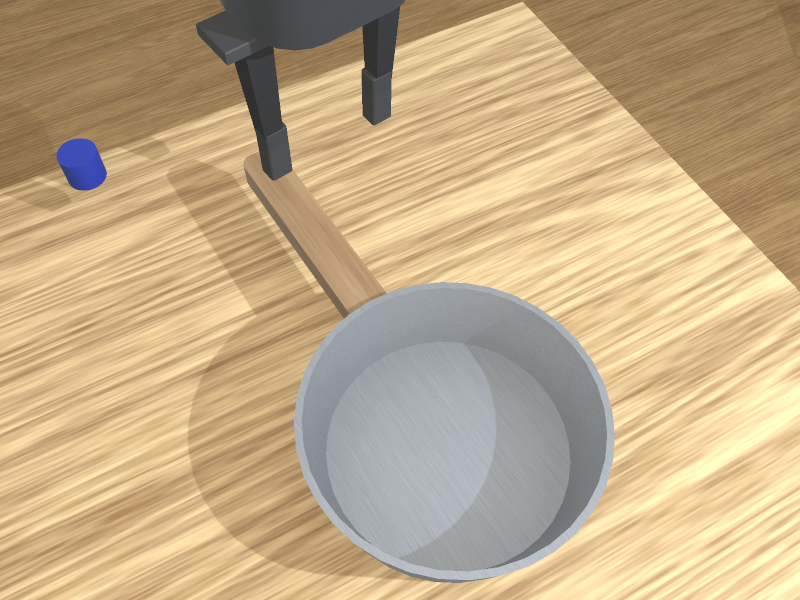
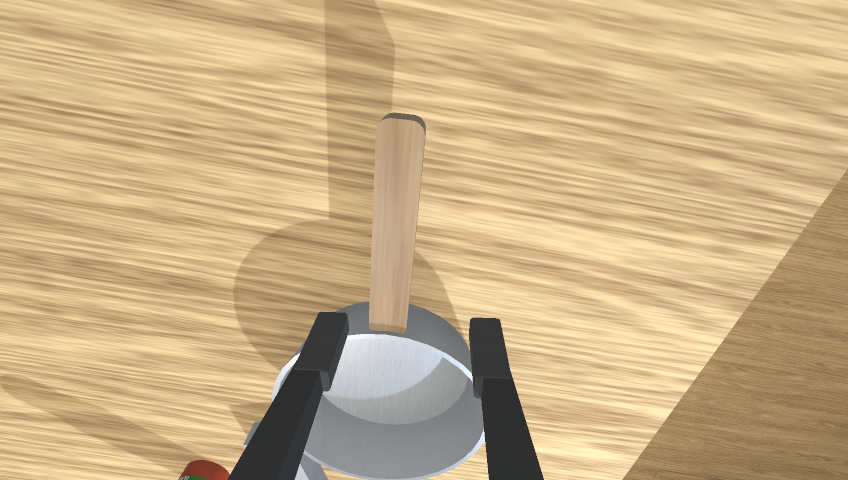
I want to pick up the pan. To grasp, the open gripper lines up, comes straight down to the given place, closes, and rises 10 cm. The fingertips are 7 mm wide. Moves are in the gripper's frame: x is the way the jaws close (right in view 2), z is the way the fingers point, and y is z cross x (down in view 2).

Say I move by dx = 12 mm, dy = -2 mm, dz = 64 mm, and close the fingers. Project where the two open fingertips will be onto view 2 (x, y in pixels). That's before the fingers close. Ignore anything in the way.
[397, 240] and [484, 243]

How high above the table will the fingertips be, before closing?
34 mm

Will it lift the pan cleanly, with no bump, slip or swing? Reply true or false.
false
